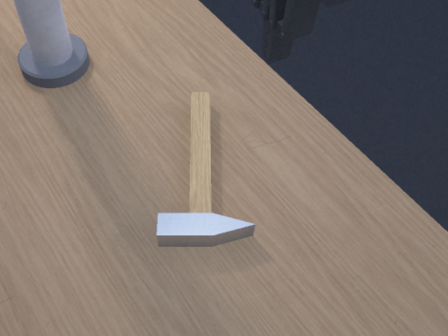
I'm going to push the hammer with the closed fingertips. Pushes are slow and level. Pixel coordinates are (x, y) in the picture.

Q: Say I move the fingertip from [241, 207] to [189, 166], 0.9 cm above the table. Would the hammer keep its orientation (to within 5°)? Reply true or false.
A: false
